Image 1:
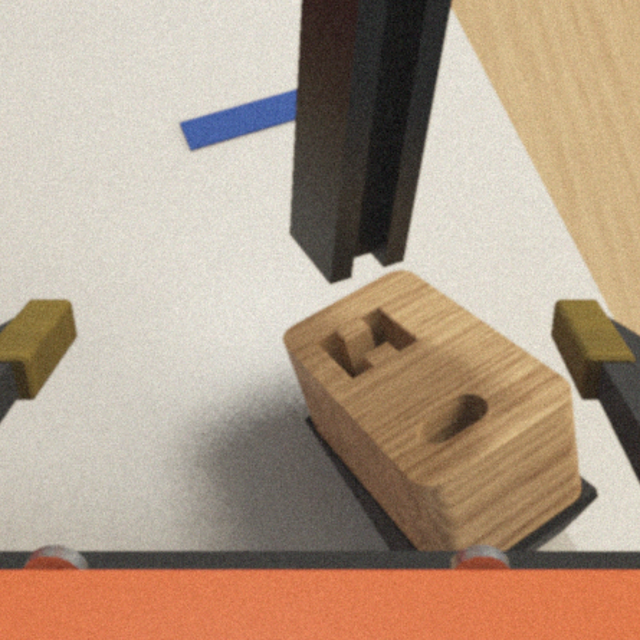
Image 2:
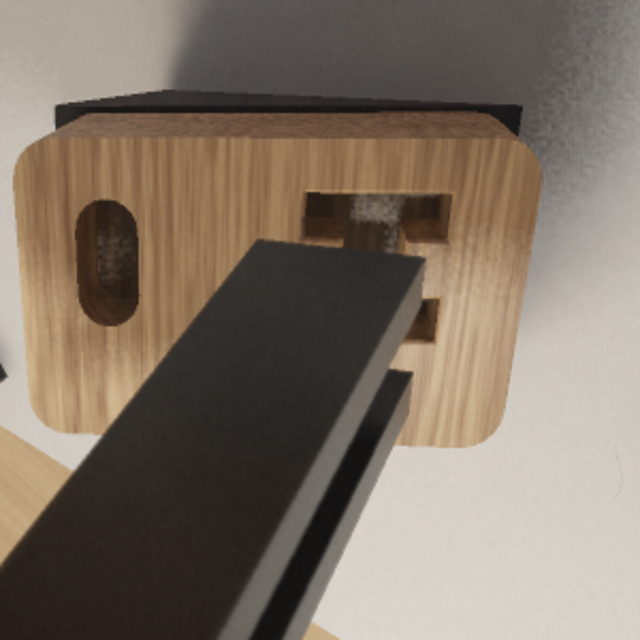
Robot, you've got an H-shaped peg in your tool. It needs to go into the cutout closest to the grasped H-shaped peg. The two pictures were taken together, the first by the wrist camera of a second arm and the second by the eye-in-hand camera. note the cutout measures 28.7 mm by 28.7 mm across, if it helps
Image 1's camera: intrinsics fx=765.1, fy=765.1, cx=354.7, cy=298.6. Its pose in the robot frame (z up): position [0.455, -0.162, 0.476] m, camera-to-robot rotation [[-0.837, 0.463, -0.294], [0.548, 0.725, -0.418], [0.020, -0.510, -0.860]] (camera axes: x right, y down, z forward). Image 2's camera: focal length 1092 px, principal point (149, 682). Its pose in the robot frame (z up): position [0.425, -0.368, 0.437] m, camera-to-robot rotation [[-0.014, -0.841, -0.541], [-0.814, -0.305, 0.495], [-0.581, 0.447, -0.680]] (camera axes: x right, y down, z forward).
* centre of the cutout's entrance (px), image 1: (365, 340)
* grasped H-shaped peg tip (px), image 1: (345, 247)
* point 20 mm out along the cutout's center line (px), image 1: (352, 298)
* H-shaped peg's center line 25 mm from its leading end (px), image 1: (353, 185)
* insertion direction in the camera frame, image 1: [0.23, 0.79, 0.57]
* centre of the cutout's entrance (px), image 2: (372, 269)
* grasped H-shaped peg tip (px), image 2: (335, 328)
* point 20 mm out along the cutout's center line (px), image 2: (374, 292)
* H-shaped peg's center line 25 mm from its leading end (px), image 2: (289, 403)
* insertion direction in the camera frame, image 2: [0.14, -0.54, 0.83]
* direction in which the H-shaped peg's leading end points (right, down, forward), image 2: [0.39, -0.67, 0.63]
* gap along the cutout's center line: 45.4 mm
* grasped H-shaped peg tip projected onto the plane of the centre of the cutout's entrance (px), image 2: (336, 269)
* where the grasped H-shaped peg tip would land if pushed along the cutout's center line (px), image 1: (375, 349)
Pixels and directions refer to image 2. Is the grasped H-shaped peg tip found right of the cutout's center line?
no
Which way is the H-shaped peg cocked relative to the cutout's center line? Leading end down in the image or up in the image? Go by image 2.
up
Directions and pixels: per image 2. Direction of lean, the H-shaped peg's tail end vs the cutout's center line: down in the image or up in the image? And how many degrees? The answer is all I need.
13° down
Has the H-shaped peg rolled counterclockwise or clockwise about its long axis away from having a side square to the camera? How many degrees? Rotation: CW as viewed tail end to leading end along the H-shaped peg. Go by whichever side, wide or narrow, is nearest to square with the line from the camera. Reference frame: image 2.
26° counterclockwise
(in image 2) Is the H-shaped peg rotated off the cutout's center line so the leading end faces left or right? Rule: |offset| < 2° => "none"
right
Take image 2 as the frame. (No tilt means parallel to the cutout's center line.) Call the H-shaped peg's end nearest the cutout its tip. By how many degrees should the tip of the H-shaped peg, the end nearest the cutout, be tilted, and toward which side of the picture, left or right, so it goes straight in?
15° to the left
